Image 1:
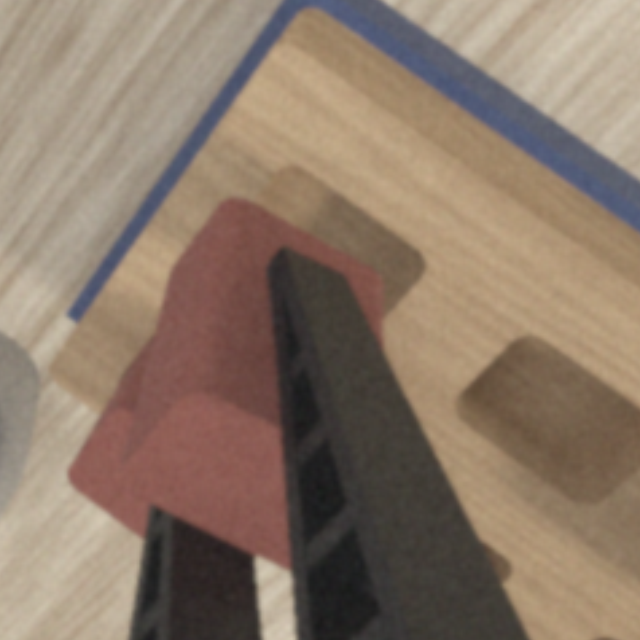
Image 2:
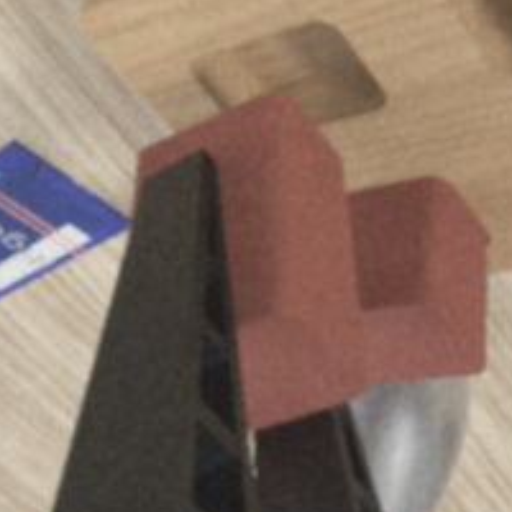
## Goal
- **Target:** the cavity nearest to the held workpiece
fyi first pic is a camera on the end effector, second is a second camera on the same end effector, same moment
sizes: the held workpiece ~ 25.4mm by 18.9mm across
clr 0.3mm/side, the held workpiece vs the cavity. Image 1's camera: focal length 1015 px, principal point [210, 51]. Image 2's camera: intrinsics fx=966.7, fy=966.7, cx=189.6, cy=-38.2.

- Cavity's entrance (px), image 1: [324, 254]
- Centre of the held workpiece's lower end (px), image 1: [274, 279]
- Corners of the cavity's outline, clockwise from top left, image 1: [287, 156], [435, 262], [358, 347], [219, 246]
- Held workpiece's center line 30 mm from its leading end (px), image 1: [254, 457]
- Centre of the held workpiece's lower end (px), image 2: [239, 160]
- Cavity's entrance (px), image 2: [286, 84]
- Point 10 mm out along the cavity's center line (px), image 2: [274, 135]
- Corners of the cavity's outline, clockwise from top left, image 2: [180, 62], [329, 15], [395, 106], [249, 143]
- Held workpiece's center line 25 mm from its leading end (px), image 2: [239, 315]
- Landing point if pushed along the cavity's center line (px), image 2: [257, 92]
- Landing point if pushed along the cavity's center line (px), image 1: [294, 233]
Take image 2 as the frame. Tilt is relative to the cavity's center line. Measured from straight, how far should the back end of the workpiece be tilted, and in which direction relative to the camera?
6°, away from the camera
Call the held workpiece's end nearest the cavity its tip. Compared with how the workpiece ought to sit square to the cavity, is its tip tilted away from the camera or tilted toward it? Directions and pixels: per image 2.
Away from the camera
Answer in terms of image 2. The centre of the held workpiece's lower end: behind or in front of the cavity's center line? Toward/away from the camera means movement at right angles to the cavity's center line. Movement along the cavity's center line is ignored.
Behind
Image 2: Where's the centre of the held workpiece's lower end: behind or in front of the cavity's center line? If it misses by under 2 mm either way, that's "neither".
Behind
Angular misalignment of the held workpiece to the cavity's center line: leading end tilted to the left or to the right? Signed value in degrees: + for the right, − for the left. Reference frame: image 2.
-11
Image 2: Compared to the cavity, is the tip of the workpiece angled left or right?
Left.
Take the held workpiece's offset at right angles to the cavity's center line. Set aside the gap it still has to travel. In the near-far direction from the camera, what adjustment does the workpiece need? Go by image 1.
Move it farther from the camera.
